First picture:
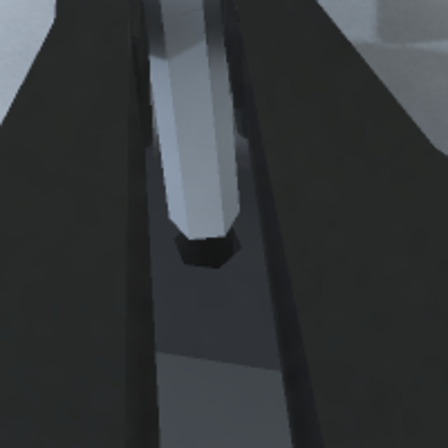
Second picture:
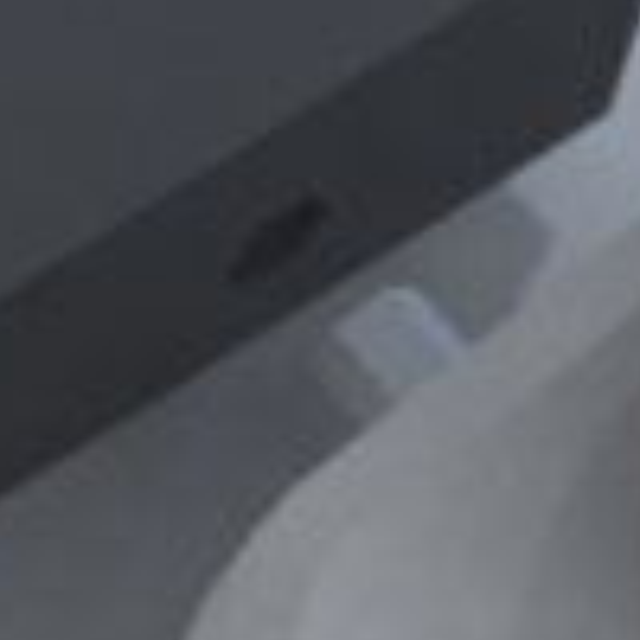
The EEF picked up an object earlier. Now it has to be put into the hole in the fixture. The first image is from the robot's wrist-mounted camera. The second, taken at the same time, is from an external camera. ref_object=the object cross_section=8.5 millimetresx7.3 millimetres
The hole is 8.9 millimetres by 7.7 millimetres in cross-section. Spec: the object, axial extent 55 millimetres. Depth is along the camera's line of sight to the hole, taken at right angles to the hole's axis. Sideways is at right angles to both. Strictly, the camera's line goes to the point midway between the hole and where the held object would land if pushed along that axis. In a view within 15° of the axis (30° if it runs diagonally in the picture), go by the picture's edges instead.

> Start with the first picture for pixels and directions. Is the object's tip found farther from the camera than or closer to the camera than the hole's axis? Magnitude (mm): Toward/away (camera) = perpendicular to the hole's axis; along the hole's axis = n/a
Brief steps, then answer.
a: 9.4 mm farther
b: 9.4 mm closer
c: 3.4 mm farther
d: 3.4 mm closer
The first picture: tip at (204,214), hole at (207,243)
The second picture: tip at (363,328), hole at (276,242)
Let g be the gap along the axis, d the offset away from the first picture's camera, and s the offset to the right in the first picture
s ≈ 0.0 mm
In the first picture it looks 3.5 mm out along the axis: 0.64 g + 0.77 d = 3.5
In the second picture it looks 7.9 mm out along the axis: 0.94 g + 0.33 d - 0.05 s = 7.9
Solving: g = 9.6 mm, d = -3.4 mm
So: d
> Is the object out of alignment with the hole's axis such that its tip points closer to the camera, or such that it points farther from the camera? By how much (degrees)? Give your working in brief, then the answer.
If it were straight, the object would be seen about 41° from end-on
It's seen about 41° from end-on
Its tail end leans 41 - 41 = 0°
So: 0°
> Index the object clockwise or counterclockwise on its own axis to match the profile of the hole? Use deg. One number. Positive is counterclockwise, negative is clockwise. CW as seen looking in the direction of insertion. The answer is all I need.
-17
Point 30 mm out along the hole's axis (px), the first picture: (189,72)
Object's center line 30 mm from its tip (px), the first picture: (184,31)
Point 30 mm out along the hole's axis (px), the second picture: (567,573)
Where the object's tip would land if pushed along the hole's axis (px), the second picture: (271,223)
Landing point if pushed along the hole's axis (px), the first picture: (209,264)
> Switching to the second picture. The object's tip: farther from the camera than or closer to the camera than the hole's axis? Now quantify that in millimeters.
Closer, 3.4 mm
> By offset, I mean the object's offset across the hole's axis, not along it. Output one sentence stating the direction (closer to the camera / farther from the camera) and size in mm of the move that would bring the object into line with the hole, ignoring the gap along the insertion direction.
Move it 3.4 mm farther from the camera.
